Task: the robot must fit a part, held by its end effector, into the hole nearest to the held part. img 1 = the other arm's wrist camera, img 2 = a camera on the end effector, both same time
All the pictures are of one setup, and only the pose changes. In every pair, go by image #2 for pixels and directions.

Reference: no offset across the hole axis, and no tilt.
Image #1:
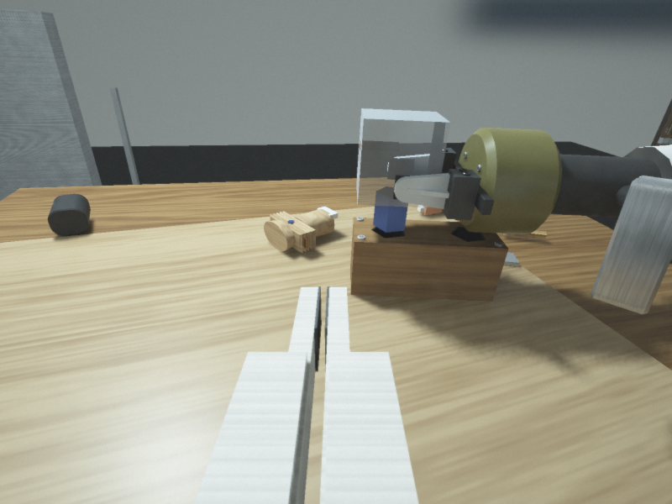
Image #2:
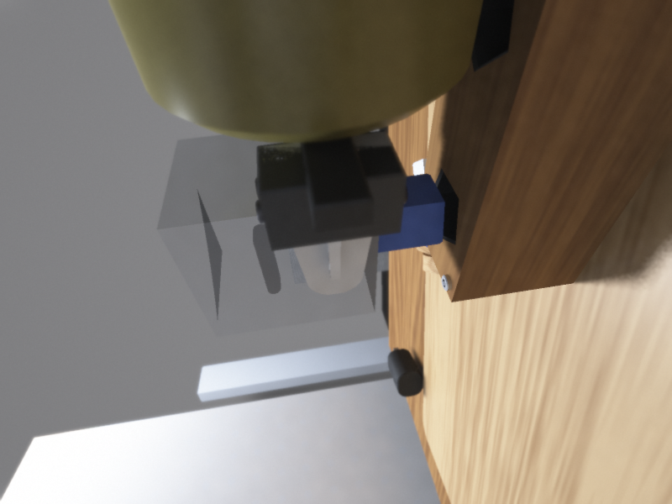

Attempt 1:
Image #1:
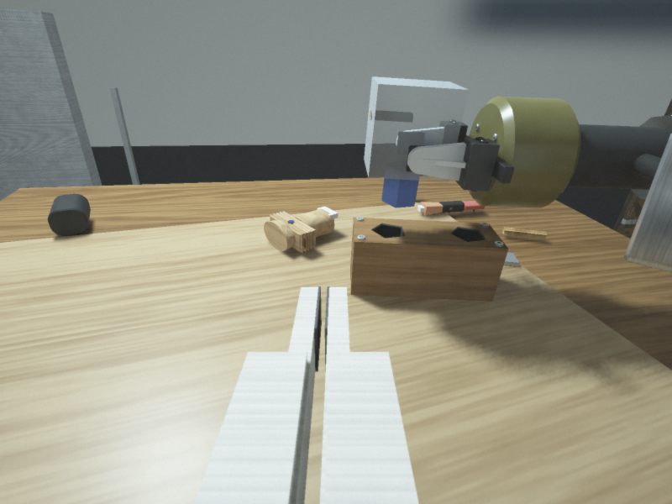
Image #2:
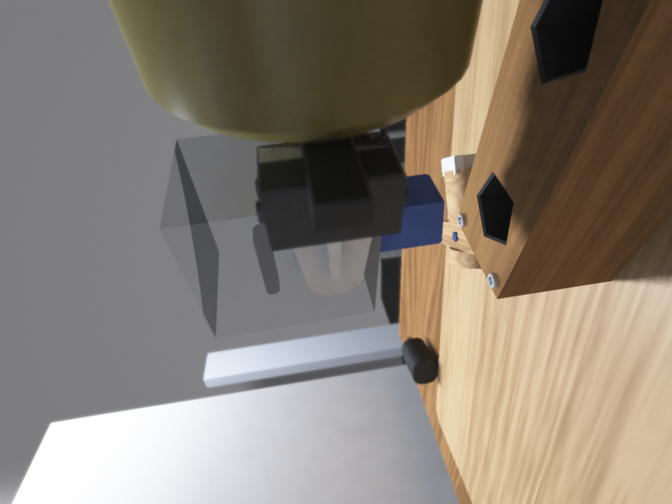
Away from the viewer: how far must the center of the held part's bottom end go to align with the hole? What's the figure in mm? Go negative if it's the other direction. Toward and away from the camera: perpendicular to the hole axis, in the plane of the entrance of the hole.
3

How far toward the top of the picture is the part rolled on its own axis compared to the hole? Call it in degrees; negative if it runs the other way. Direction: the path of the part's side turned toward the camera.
1.9

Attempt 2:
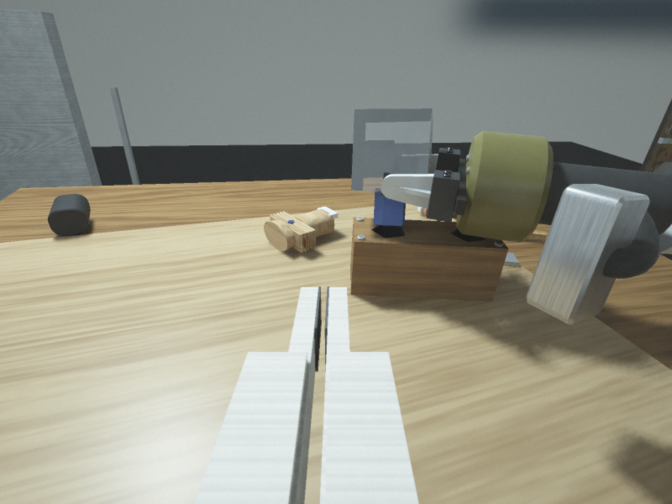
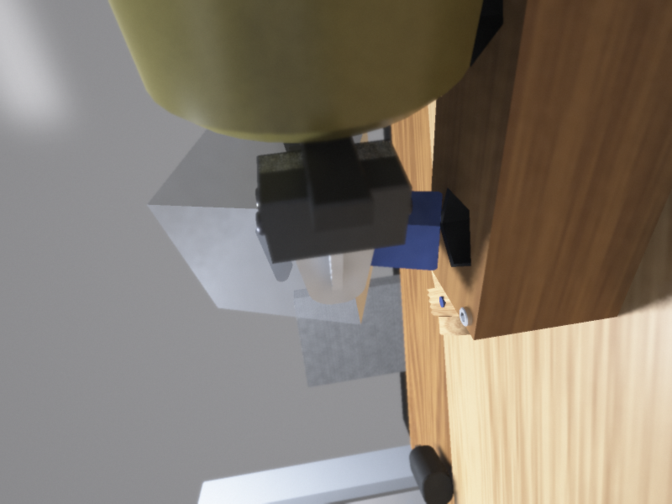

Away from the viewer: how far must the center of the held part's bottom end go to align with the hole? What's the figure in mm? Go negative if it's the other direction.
0

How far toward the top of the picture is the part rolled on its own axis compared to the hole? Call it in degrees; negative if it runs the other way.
-15.2

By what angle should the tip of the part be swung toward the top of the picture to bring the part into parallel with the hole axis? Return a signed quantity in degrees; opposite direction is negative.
11.5

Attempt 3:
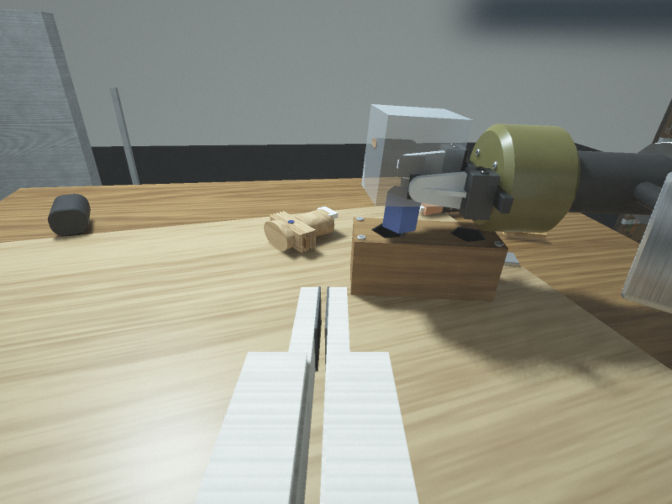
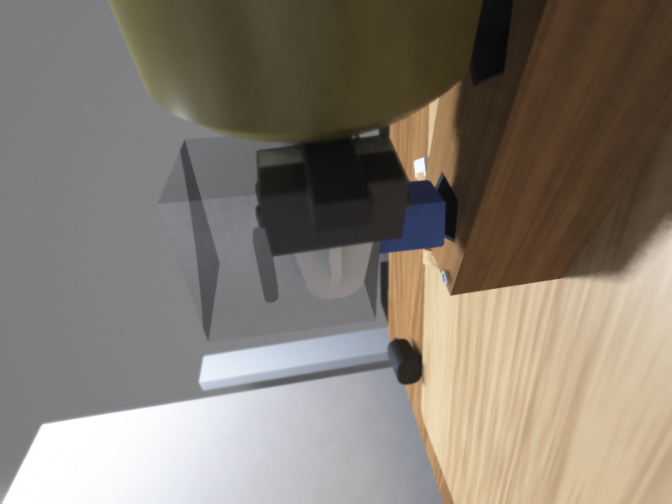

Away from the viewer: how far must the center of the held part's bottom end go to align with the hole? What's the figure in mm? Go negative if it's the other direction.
10

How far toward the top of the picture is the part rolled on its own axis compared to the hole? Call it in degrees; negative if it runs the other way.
10.8

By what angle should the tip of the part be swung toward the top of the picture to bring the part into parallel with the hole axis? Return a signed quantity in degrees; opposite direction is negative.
1.9
